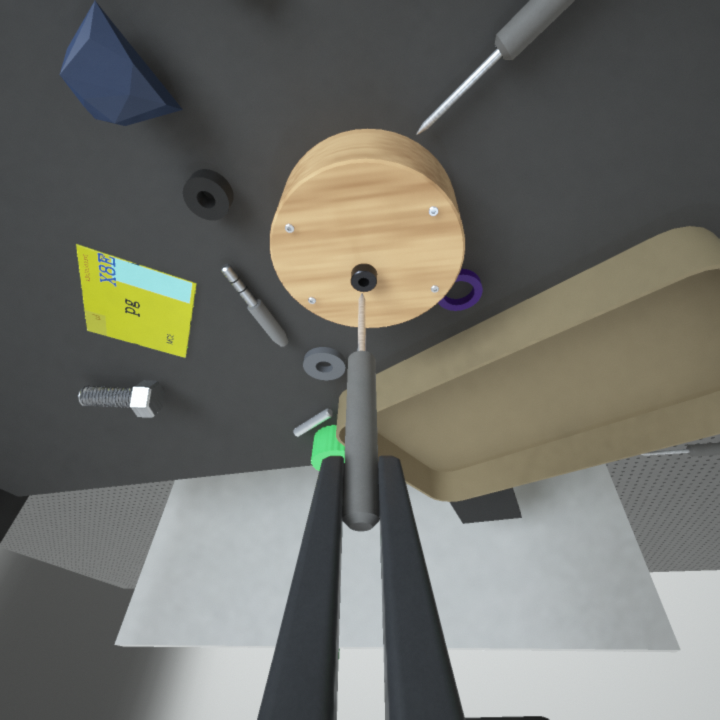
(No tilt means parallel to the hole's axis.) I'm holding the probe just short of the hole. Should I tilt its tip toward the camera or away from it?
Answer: Toward the camera.
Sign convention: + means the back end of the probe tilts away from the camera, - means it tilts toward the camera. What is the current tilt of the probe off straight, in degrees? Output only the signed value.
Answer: -2
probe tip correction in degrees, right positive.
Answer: 2
